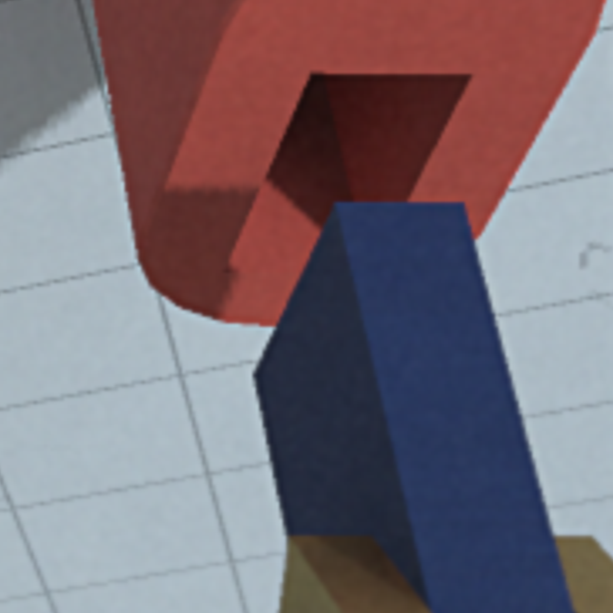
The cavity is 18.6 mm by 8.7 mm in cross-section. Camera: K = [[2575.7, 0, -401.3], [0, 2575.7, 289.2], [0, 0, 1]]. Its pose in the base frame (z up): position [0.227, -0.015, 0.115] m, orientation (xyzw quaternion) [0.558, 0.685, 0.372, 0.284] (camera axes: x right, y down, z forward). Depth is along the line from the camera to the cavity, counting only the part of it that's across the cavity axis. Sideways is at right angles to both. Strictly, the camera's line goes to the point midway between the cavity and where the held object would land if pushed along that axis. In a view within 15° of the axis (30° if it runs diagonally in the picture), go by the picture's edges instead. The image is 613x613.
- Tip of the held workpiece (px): (353, 291)
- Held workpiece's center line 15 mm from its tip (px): (410, 536)
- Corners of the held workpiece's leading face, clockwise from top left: (335, 200), (464, 201), (369, 372), (252, 372)
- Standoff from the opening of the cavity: 7.8 mm
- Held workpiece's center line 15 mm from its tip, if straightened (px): (409, 535)
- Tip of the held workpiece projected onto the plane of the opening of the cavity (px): (326, 175)
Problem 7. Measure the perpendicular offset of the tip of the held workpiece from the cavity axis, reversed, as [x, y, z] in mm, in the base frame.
[0.1, 1.0, 0.0]
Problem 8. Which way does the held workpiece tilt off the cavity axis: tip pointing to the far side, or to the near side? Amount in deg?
0°
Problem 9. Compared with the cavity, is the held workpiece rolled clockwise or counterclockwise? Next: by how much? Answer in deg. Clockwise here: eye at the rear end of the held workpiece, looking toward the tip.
0°
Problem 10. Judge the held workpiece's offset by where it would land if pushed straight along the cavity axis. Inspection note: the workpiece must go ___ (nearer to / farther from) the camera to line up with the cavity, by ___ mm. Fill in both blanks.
Farther from, 0.6 mm
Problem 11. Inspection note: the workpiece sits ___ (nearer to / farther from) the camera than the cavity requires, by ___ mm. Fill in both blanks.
Nearer to, 0.6 mm
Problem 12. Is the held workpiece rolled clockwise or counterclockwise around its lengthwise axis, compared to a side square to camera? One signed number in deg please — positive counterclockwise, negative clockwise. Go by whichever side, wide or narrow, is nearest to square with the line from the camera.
-23
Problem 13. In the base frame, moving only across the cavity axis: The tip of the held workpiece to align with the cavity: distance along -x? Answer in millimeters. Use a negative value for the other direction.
-0.1
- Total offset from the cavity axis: 1.0 mm
